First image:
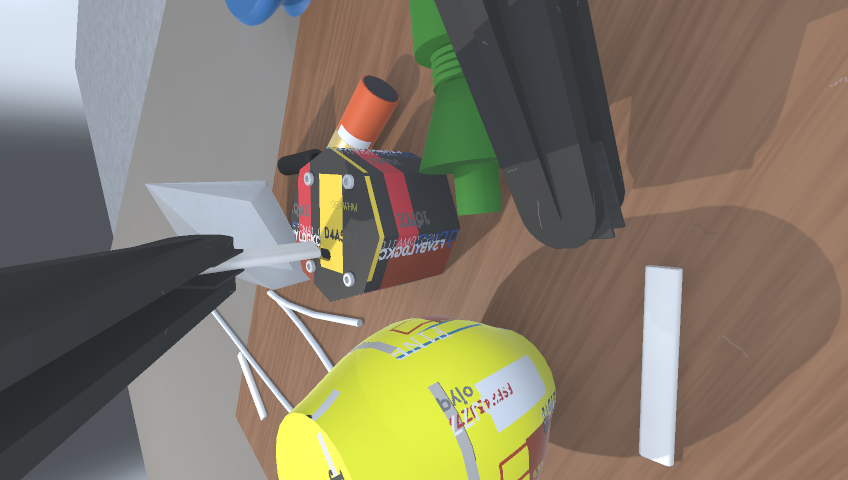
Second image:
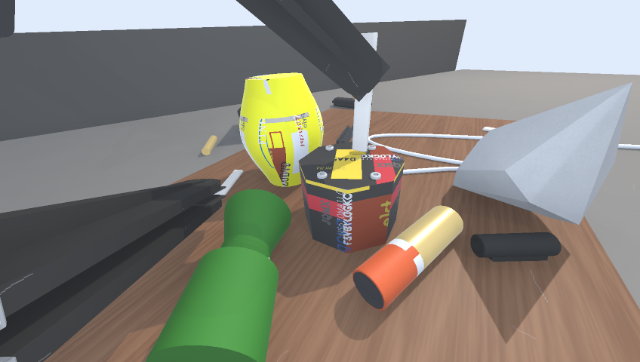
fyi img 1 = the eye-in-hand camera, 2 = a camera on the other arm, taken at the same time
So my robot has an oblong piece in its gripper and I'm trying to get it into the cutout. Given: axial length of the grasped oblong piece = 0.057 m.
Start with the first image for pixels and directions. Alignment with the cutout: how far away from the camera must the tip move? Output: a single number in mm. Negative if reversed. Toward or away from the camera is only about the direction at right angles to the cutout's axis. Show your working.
The first image: tip at [315, 249], cutout at [323, 254]
The second image: tip at [359, 150], cutout at [357, 152]
Let g be the gap along the axis, d the offset away from the first image's camera, and s the offset downward in the first image
s ≈ -2.3 mm
In the first image it looks 2.5 mm out along the axis: 0.86 g + 0.52 d = 2.5
In the second image it looks 1.0 mm across the axis (right is positive): 0.97 d - 0.24 s = 1.0
Solving: g = 2.6 mm, d = 0.5 mm
Answer: -0.5
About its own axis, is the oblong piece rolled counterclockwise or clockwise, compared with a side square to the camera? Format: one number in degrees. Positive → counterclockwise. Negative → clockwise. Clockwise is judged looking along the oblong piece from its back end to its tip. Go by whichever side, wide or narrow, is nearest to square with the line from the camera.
-34
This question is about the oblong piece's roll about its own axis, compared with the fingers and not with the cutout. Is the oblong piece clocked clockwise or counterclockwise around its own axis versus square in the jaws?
clockwise
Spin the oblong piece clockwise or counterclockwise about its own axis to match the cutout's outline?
counterclockwise
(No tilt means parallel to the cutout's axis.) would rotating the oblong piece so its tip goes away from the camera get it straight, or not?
yes
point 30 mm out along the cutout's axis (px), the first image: [246, 265]
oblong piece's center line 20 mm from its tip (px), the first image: [264, 255]
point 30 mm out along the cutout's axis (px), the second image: [358, 100]
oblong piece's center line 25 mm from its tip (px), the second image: [362, 106]
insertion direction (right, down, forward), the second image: [0.07, 0.85, 0.52]
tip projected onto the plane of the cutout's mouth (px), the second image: [359, 154]
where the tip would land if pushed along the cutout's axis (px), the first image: [321, 248]
